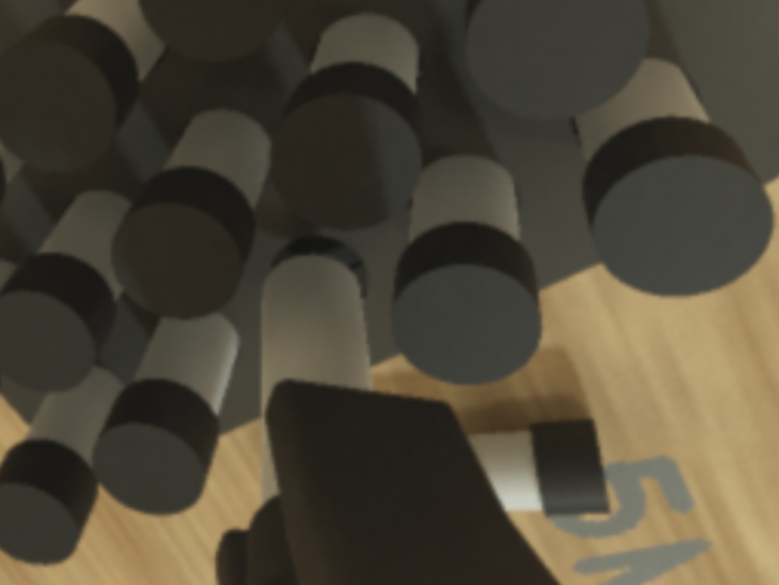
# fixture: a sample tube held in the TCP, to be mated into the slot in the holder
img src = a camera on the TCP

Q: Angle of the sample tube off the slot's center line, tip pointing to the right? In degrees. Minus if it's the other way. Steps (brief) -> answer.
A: Tip at (310, 291)
10 mm back along its center line: (313, 331)
If it were straight, that would be at (302, 328)
The difference has a component of 11.2 px to the right
At about 7.32 px/mm, that's 11.2 / 7.32 = 1.5 mm
Its tail end leans asin(1.5 / 10) = 9° that way, so its tip points to the left
=> -9
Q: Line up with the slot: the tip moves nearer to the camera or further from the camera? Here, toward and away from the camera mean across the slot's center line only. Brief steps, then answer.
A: Tip at (310, 291), slot at (318, 278)
Gap along the axis ≈ 9.8 mm
Pushed straight in, it lands at (317, 259)
Its miss has a component of 18.9 px nearer to the camera
Scale that way ≈ 5.48 px/mm
Offset = 18.9 / 5.48 = 3.4 mm
=> Further
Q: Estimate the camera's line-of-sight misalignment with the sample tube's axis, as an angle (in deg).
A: 34
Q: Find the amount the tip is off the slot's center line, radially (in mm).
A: 3.5
